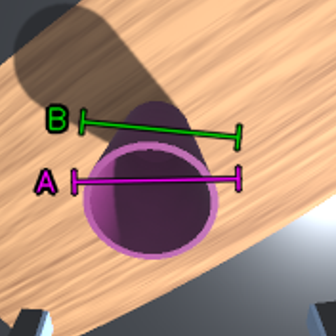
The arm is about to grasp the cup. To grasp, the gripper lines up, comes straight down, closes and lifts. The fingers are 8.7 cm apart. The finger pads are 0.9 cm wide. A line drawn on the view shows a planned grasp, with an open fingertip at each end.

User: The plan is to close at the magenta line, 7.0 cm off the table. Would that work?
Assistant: Yes
